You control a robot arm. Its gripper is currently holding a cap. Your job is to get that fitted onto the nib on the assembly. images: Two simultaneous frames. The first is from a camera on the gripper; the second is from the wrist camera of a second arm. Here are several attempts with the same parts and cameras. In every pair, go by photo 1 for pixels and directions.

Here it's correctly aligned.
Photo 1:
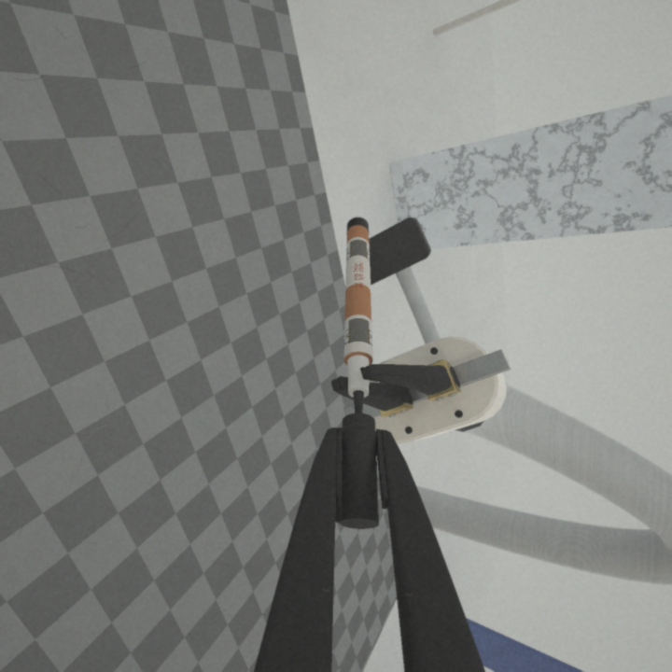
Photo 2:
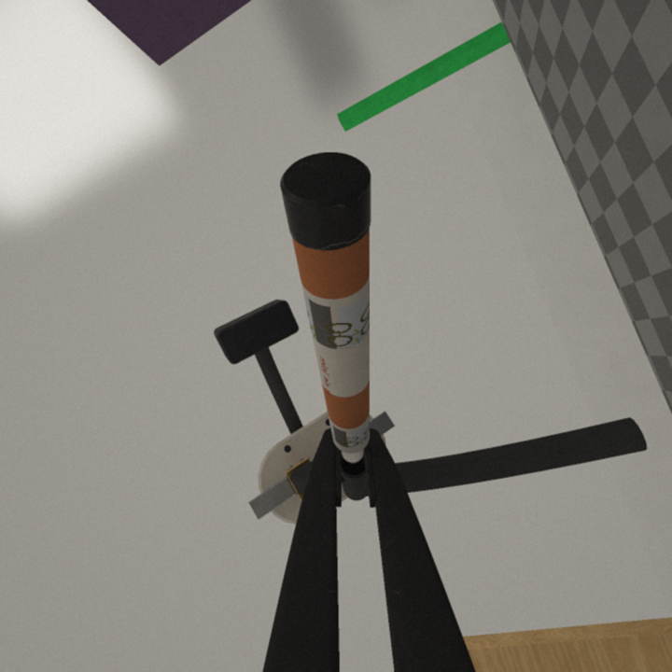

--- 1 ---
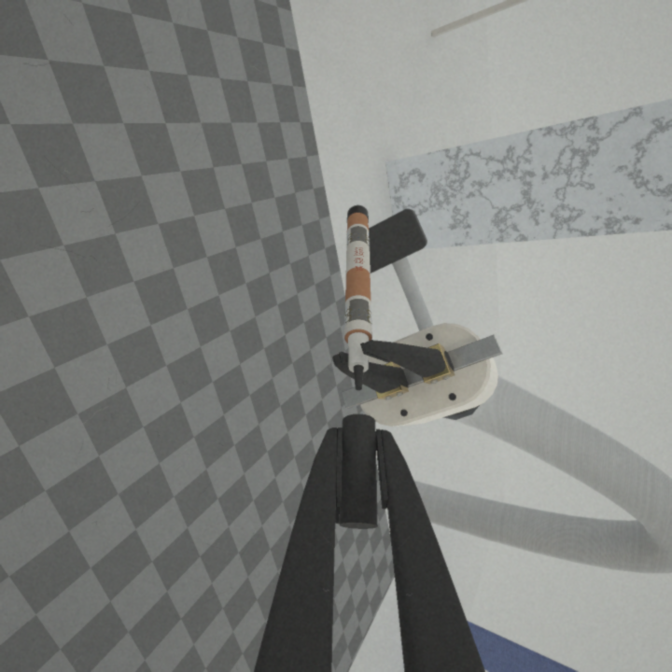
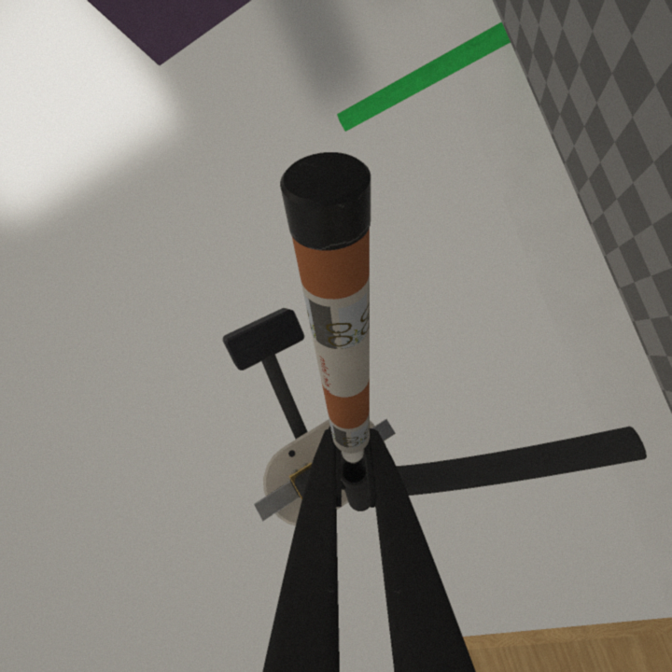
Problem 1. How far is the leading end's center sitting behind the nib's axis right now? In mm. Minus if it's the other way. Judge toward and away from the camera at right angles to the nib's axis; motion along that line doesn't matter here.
-0.6
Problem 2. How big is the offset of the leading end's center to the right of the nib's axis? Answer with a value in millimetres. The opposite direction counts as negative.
0.0
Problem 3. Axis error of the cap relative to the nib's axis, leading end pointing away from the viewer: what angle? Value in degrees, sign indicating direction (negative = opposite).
-5
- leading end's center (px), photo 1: [358, 420]
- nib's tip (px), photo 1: [358, 388]

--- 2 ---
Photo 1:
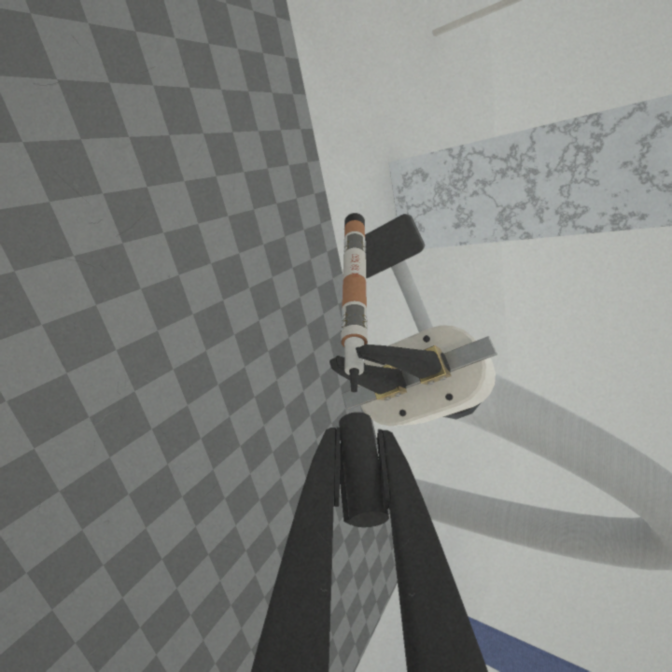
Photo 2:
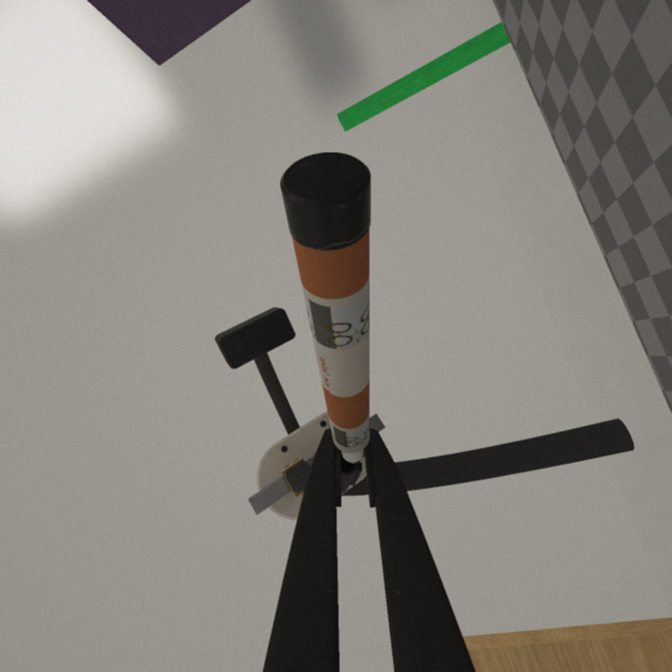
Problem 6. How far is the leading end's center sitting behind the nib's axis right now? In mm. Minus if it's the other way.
-7.6
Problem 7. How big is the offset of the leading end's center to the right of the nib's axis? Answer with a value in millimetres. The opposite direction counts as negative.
0.4
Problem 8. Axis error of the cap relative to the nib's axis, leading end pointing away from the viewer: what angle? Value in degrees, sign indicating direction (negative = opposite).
6
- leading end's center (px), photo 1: [355, 421]
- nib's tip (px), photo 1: [354, 390]

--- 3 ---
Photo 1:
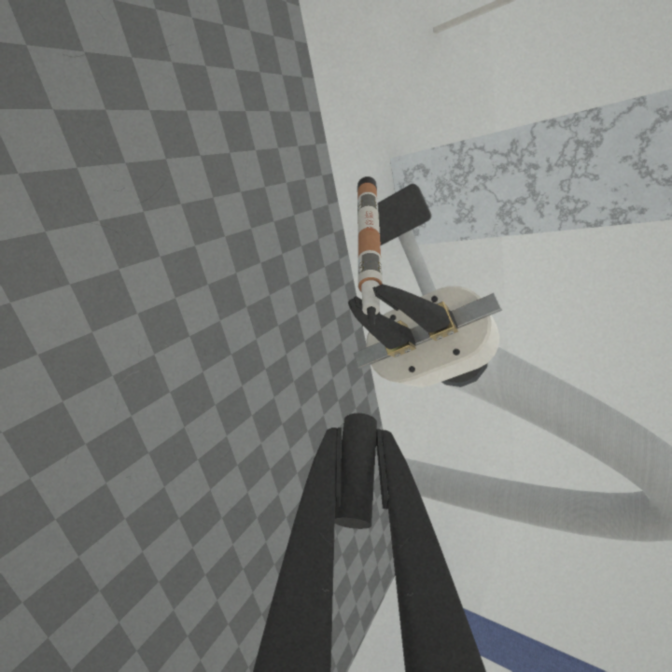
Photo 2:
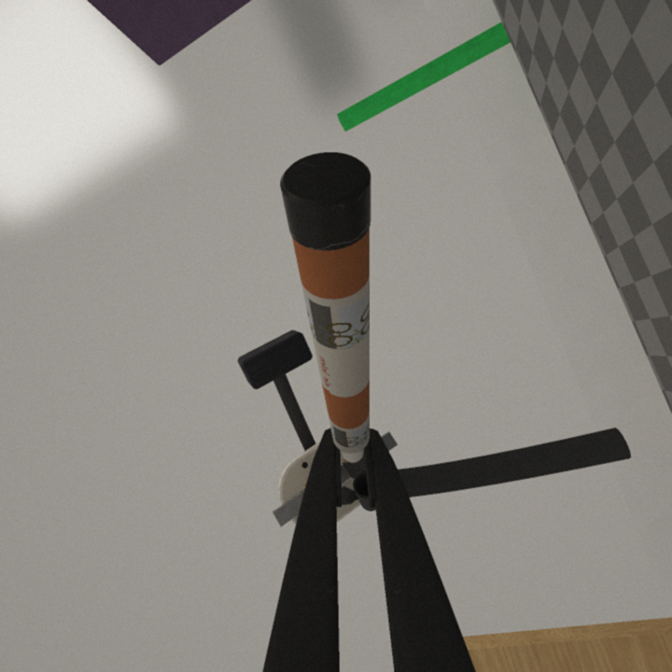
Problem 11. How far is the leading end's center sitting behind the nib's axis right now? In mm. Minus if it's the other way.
-1.1
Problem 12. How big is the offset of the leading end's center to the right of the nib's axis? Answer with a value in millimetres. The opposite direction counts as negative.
-5.8
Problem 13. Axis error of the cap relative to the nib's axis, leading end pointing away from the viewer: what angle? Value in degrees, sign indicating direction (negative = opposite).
0
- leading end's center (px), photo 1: [360, 420]
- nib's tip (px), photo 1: [371, 326]

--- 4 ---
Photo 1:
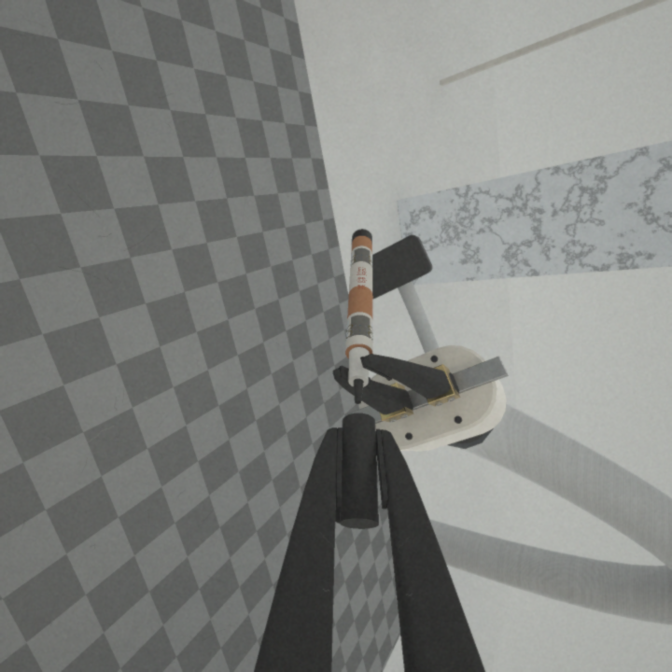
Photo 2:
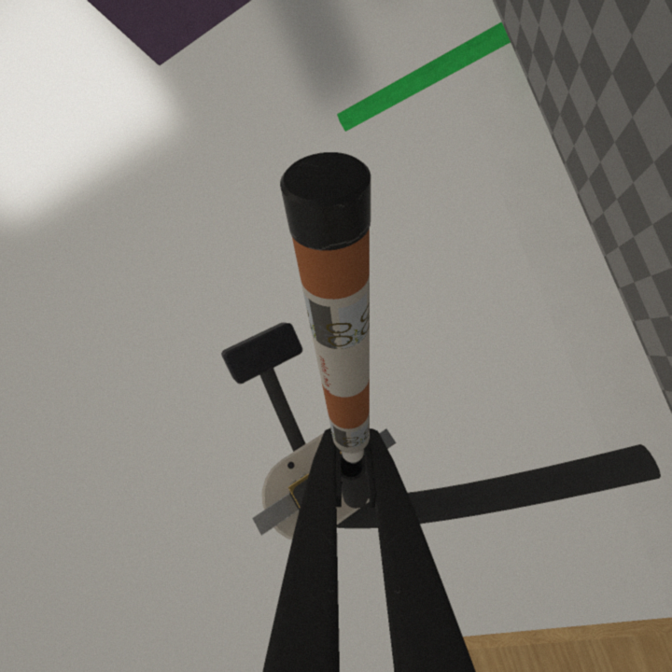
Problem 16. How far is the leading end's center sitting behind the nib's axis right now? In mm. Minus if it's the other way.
-2.0
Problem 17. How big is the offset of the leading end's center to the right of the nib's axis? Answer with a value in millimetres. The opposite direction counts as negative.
0.5
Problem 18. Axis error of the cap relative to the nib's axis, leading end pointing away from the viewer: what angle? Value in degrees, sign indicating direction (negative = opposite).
-5
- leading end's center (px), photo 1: [358, 420]
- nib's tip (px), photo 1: [357, 402]

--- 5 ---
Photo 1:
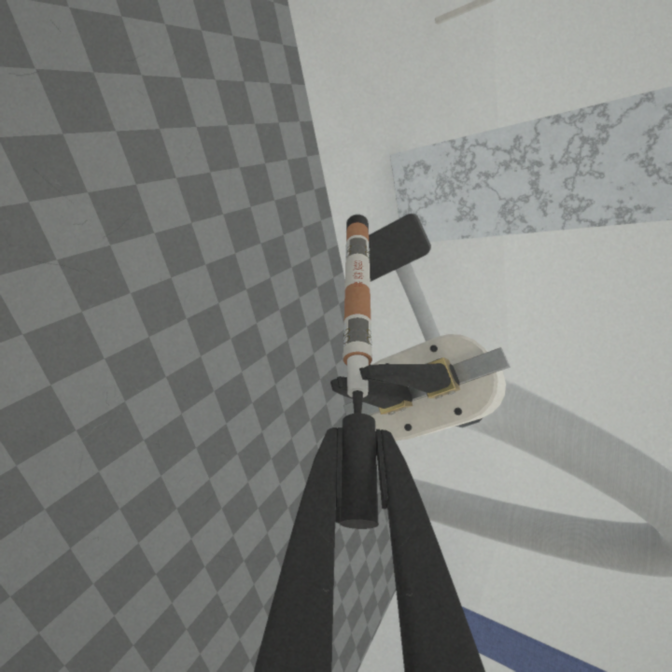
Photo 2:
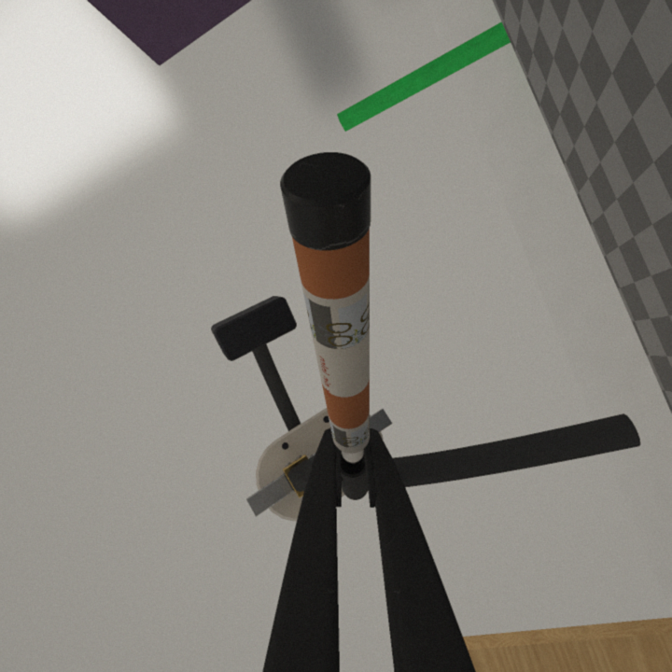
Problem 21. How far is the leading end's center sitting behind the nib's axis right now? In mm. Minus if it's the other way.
-0.5
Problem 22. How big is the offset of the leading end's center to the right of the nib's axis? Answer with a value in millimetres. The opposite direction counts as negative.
0.4
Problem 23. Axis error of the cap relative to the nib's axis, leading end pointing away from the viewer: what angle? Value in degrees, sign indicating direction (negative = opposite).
0
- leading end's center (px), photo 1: [358, 420]
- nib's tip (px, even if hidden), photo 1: [357, 416]
